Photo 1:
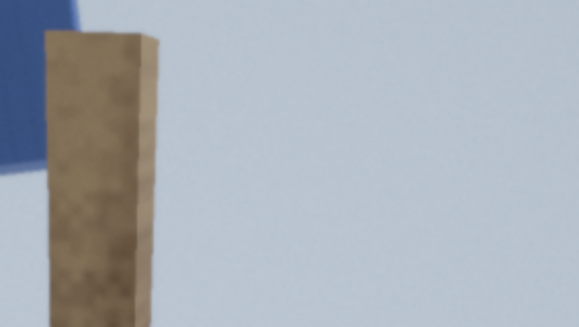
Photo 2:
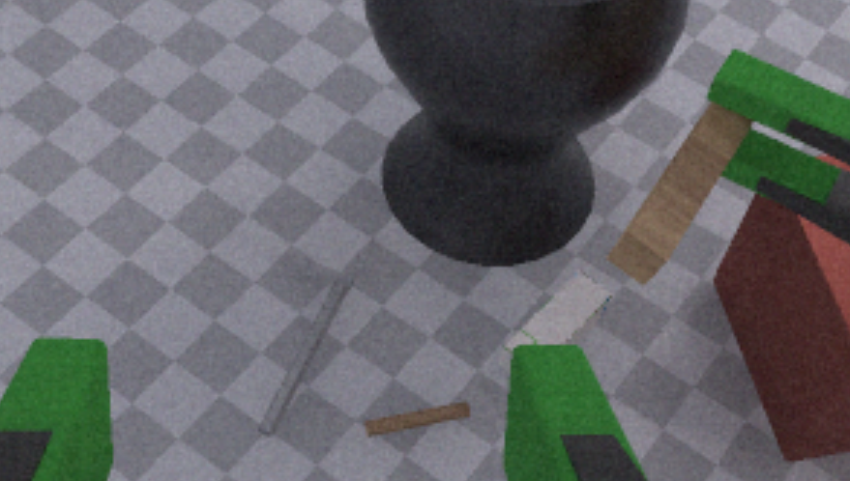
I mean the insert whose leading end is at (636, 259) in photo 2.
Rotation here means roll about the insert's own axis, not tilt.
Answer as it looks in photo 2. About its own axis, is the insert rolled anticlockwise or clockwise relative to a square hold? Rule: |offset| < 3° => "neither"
Clockwise
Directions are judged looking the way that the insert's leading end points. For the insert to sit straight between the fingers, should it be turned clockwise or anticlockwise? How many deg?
Clockwise, 13°
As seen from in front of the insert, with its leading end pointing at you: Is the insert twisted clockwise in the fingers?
Yes
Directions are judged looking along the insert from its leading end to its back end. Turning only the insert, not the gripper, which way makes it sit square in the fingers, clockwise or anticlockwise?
Anticlockwise
